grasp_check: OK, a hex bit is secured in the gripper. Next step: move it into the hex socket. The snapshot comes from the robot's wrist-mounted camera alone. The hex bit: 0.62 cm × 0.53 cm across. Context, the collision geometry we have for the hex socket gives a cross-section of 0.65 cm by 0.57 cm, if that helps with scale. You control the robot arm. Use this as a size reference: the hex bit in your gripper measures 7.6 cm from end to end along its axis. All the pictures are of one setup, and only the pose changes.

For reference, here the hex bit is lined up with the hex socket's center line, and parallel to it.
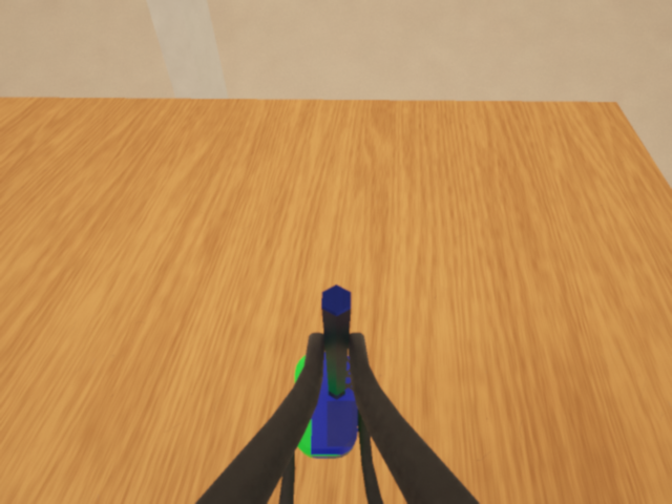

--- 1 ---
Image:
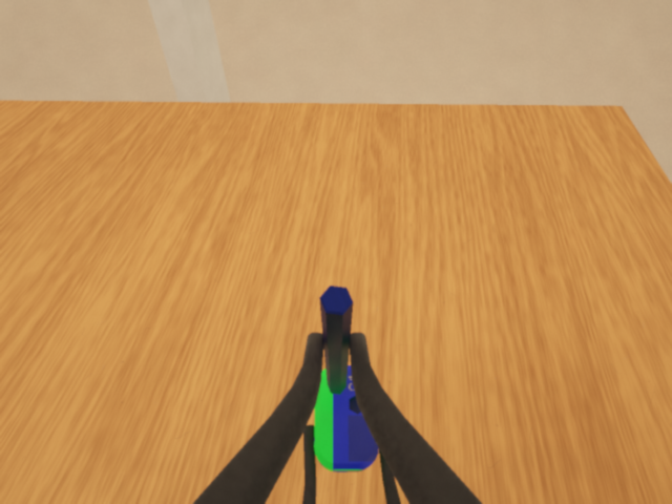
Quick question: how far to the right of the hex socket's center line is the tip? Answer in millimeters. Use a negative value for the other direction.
-7

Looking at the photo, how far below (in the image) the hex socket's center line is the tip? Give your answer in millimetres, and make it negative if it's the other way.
-4

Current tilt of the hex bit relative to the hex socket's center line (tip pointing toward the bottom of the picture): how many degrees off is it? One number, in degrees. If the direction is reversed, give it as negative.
0

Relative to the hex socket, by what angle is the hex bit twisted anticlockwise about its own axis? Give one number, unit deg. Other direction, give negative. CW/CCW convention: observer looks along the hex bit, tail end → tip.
+22
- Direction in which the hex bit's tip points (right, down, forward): [0.00, 0.45, 0.89]

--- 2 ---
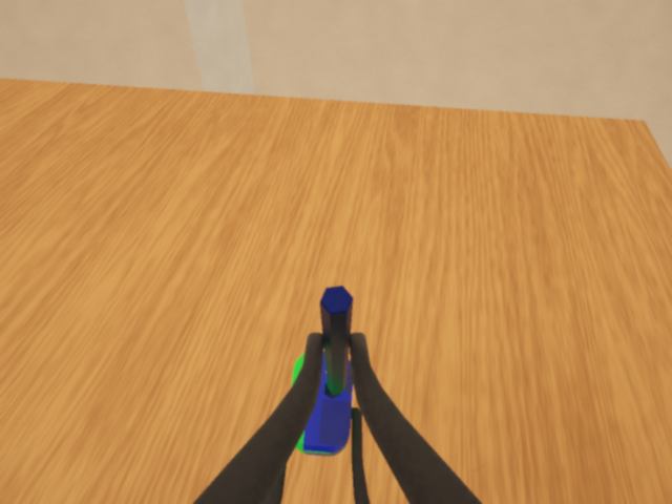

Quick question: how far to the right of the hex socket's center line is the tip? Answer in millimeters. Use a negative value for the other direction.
+1

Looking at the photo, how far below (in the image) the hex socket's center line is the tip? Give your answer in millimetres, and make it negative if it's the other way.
+1

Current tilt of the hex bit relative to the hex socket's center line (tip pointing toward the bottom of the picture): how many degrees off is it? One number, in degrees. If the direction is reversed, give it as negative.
0

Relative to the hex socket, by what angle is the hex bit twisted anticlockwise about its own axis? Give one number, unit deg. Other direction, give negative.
-18
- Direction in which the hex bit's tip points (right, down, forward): [0.00, 0.45, 0.89]

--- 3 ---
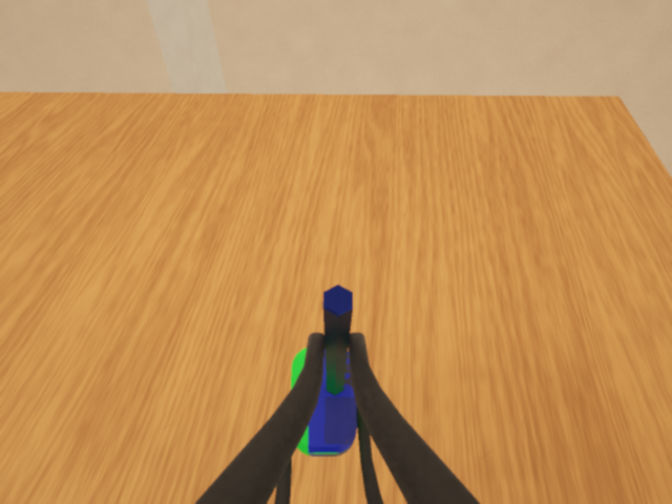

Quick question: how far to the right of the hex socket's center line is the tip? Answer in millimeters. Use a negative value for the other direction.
0

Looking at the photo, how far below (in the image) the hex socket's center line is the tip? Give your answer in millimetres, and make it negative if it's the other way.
0

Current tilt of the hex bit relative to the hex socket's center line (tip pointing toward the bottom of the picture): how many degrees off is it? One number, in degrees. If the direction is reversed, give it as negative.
0

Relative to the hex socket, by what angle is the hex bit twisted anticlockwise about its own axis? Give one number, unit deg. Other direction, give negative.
0
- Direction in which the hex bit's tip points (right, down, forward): [-0.01, 0.45, 0.89]

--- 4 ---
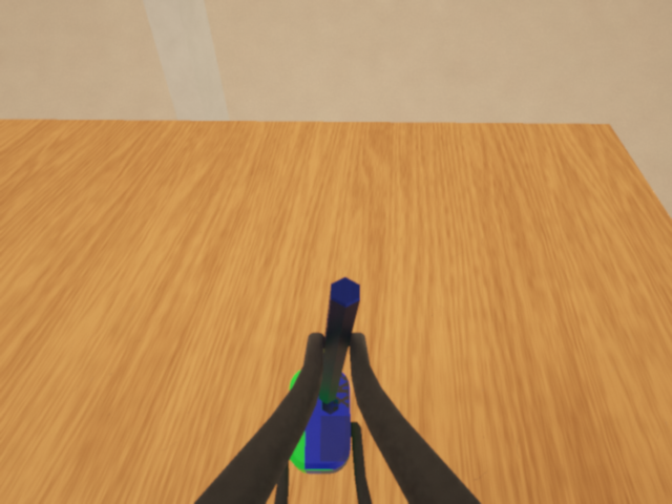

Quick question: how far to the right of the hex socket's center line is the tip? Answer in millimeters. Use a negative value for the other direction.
-1

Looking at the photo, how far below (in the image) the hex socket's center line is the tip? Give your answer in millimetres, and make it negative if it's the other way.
-1

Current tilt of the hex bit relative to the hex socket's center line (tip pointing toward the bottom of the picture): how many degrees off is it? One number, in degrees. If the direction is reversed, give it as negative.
+1

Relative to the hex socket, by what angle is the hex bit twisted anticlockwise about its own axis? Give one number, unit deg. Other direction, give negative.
0
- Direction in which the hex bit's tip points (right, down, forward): [-0.06, 0.50, 0.86]

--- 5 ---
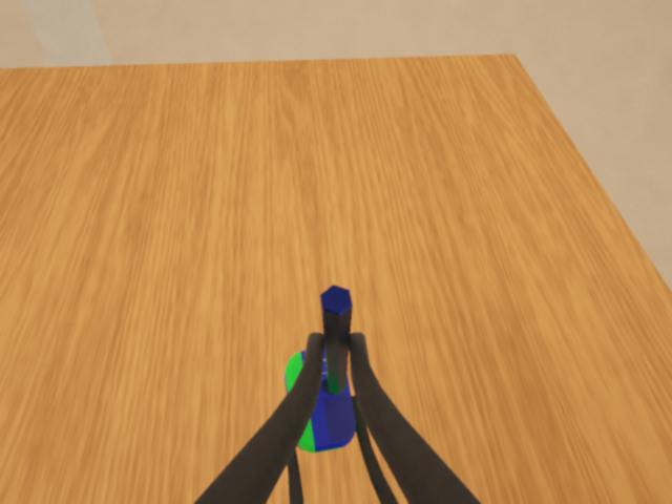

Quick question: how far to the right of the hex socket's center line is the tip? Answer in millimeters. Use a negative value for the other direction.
+1

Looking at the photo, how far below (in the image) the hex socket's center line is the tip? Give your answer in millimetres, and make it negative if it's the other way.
+1

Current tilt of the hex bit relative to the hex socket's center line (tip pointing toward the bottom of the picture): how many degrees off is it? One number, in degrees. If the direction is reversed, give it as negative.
+5

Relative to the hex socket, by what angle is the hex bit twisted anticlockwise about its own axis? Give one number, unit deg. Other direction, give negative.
0
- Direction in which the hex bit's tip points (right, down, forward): [0.00, 0.45, 0.89]

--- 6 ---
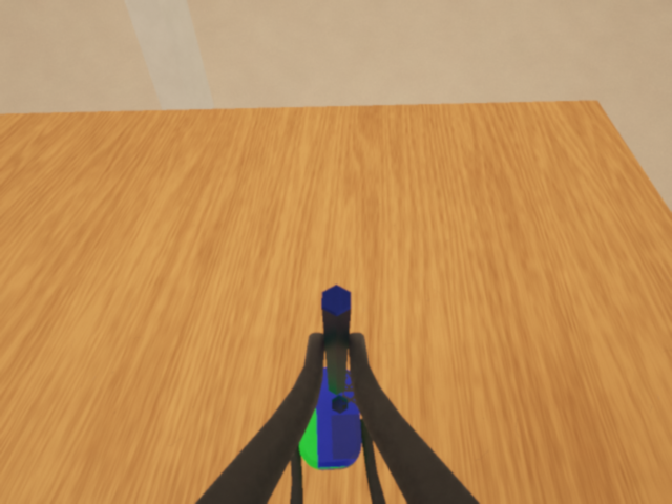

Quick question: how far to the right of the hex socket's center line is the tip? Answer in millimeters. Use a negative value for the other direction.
-1

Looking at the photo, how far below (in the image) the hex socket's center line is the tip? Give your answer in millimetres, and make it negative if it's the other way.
-3

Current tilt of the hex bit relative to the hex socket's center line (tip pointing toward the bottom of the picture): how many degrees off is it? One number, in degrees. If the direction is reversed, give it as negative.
0

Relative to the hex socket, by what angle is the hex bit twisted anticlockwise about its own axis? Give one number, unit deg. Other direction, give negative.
-2
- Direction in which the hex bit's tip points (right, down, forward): [0.00, 0.45, 0.89]

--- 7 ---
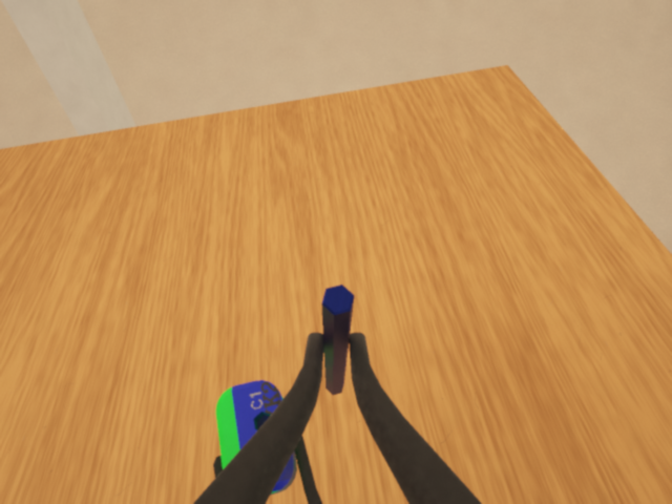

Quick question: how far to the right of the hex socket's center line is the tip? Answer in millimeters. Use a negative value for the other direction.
+22

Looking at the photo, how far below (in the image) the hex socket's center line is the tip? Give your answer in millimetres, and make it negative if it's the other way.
-11

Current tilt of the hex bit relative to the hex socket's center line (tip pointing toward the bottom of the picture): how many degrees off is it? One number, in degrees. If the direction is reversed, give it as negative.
0
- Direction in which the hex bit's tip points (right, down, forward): [-0.01, 0.46, 0.89]
